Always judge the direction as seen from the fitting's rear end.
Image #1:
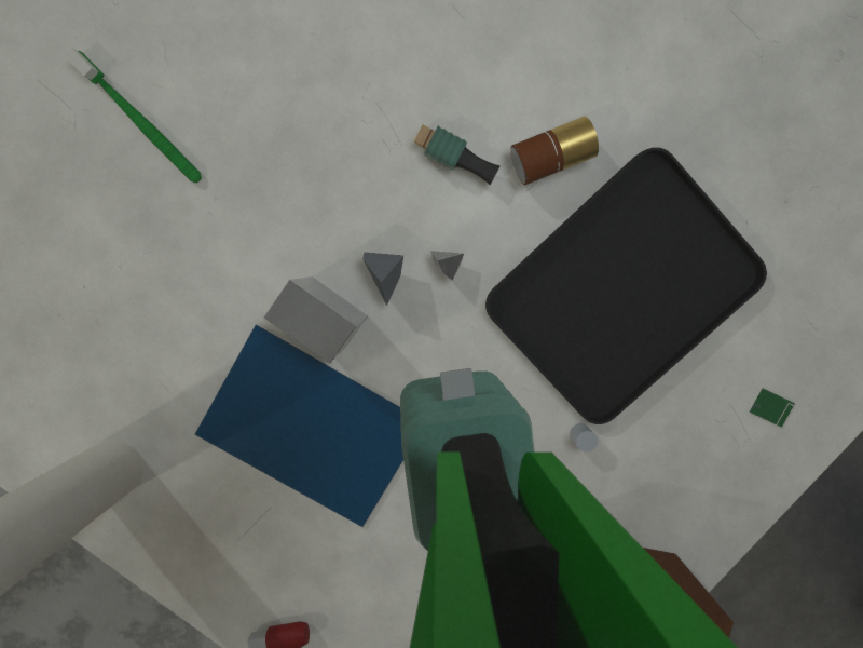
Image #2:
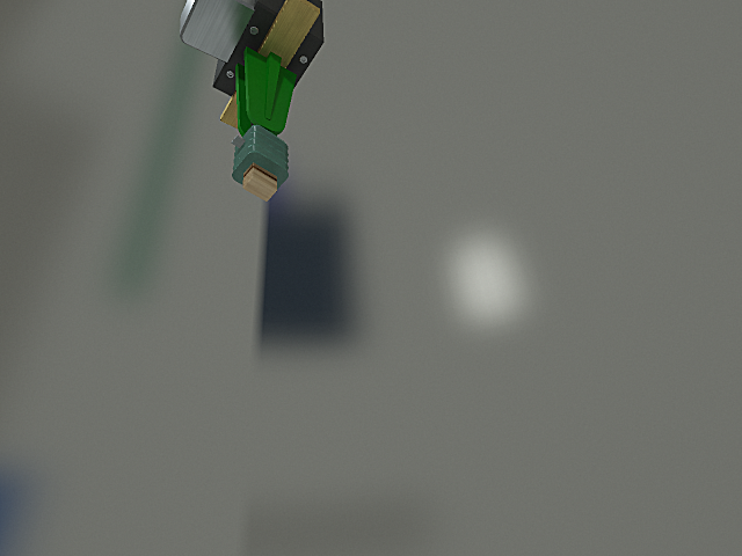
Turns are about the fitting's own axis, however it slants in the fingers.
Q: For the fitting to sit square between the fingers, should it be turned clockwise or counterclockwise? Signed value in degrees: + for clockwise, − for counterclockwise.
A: 7
